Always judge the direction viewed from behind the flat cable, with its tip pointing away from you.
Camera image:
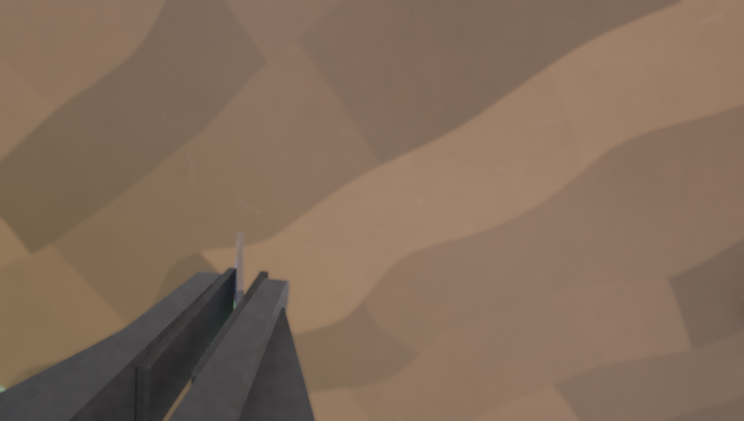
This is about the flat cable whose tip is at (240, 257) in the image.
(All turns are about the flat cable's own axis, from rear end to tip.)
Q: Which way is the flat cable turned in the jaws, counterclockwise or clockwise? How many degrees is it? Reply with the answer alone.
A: clockwise, 16°
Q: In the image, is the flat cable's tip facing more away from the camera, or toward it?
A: toward
